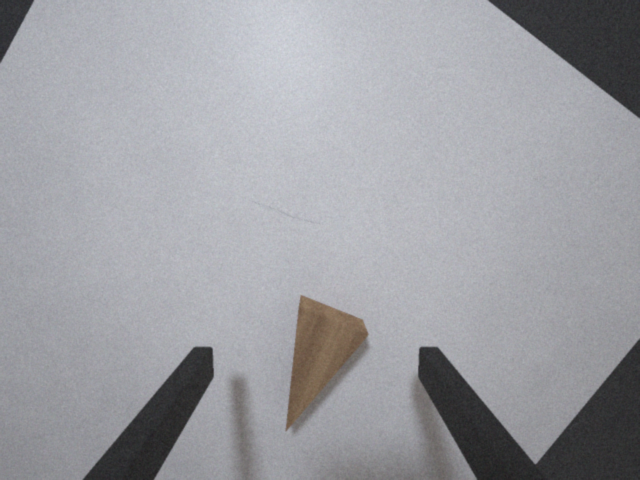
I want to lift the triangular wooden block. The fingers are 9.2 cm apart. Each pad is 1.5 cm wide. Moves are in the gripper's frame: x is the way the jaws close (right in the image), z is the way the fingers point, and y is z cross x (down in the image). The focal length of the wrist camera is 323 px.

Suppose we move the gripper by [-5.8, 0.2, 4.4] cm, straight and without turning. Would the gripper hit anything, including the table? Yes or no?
Yes
